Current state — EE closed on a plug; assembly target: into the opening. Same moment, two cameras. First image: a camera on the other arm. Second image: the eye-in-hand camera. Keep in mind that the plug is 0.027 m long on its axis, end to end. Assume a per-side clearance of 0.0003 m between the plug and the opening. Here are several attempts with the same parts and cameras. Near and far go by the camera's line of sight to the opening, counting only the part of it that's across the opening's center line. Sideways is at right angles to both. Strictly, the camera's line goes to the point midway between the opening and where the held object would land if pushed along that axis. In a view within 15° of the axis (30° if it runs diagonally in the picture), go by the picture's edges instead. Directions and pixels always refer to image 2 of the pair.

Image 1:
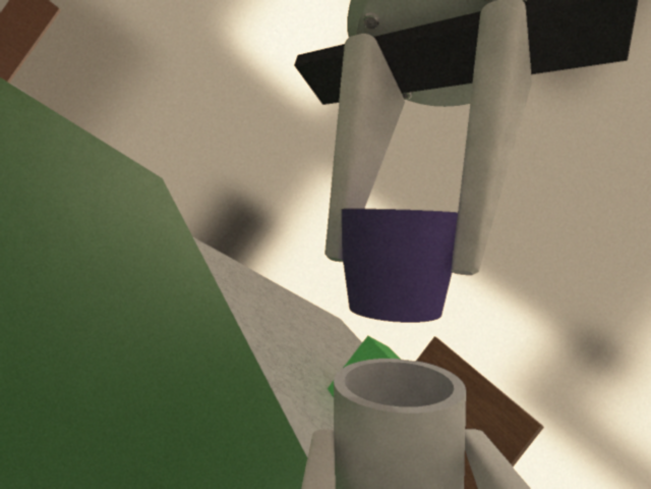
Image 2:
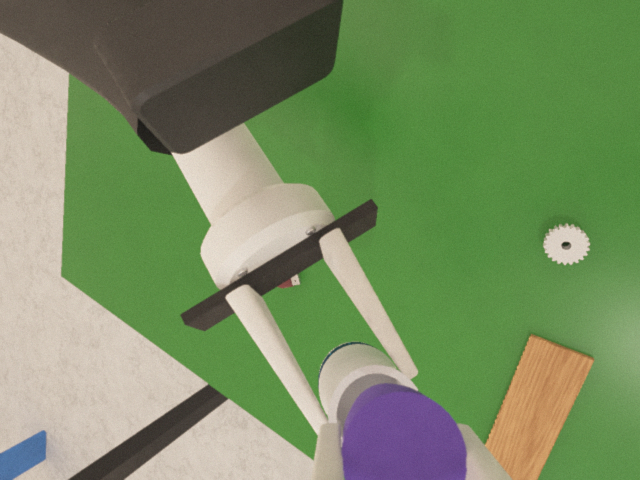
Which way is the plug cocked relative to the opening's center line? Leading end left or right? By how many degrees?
right, 2°

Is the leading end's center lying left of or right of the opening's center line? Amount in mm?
right, 0.1 mm

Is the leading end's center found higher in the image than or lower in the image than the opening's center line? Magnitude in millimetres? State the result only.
higher, 2.7 mm
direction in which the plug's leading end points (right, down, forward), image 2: [0.01, 0.17, 0.99]
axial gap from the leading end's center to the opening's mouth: 20.5 mm

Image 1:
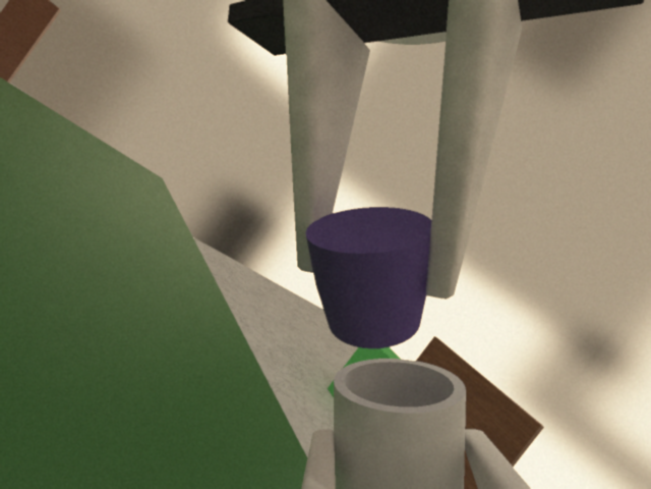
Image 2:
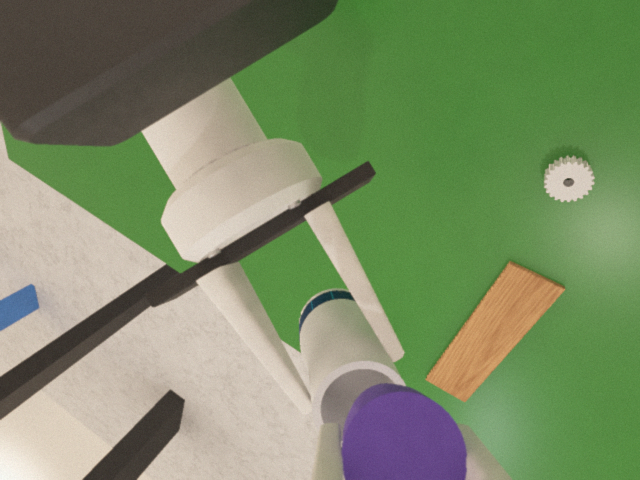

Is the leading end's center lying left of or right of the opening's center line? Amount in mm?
right, 6.4 mm

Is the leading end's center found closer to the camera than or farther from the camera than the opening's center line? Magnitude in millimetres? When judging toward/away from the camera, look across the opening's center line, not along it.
closer, 3.8 mm
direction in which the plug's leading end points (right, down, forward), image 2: [0.01, 0.17, 0.99]
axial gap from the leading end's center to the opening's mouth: 18.1 mm

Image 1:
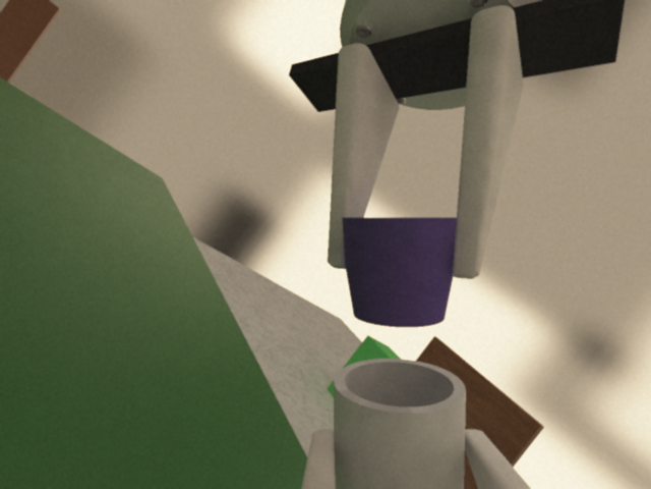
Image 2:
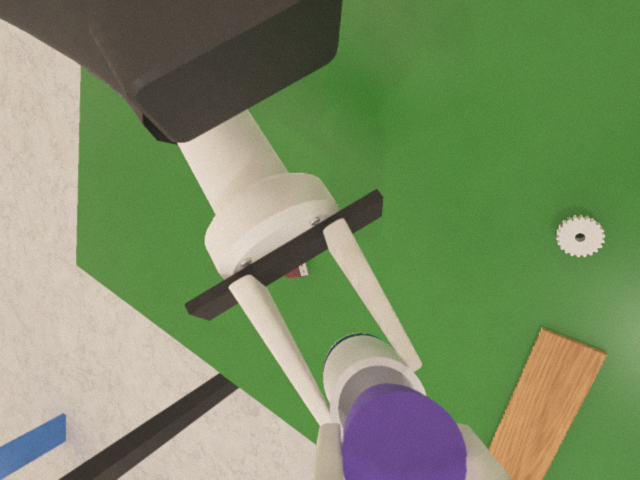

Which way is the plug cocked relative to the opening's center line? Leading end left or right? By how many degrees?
0°

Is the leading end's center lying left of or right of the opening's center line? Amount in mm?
right, 0.1 mm
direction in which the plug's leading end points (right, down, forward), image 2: [0.01, 0.17, 0.99]
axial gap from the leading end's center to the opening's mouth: 18.7 mm

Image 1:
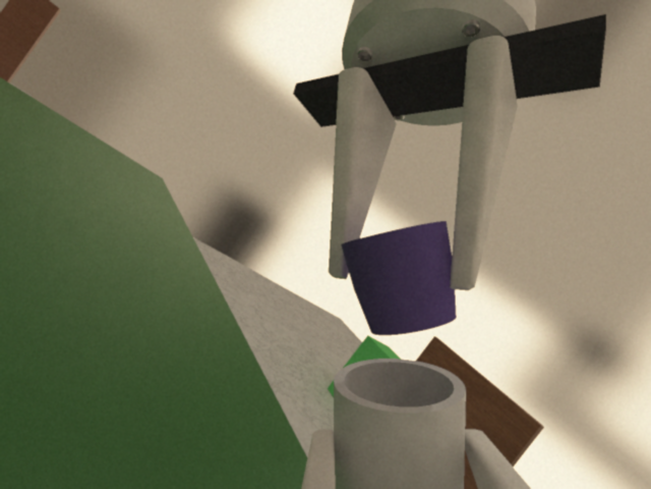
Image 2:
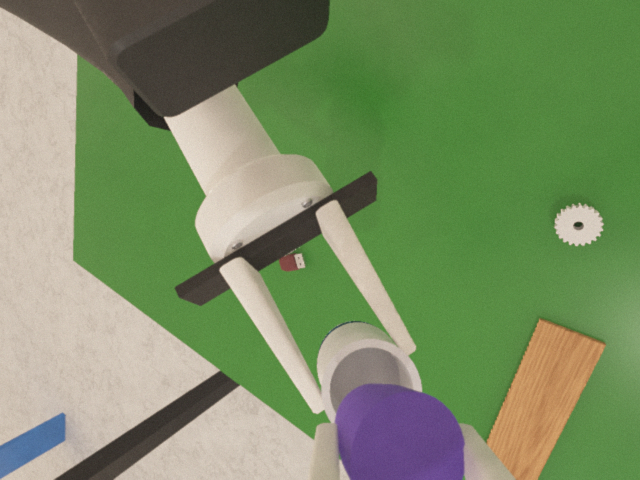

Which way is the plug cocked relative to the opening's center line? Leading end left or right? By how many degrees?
left, 14°

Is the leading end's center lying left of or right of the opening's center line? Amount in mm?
left, 1.7 mm

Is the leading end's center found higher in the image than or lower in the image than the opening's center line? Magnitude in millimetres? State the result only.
lower, 6.9 mm
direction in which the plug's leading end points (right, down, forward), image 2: [-0.23, 0.16, 0.96]
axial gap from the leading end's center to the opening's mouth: 14.8 mm

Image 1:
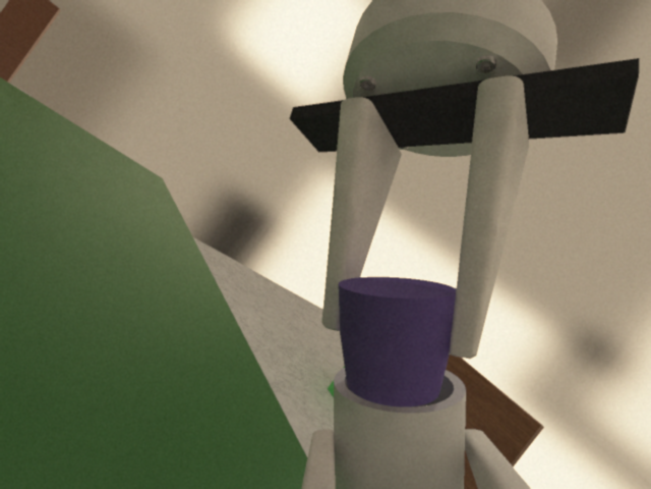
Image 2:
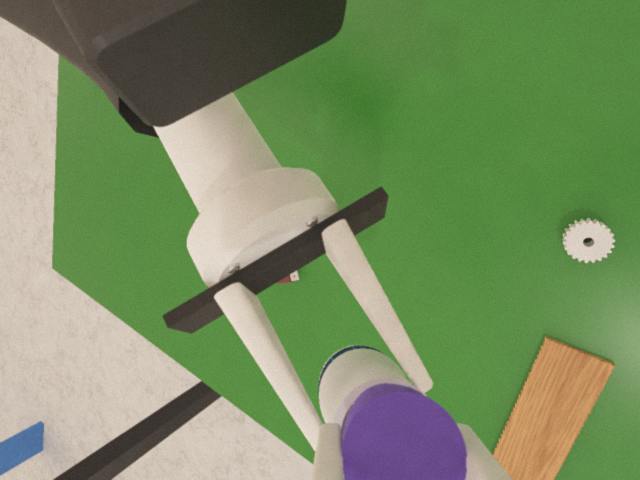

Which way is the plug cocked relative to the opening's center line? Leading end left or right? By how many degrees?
right, 2°

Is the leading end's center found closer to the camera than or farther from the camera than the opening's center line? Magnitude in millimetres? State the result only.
closer, 3.5 mm
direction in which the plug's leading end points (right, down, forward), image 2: [0.01, 0.17, 0.99]
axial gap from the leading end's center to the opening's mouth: 0.6 mm
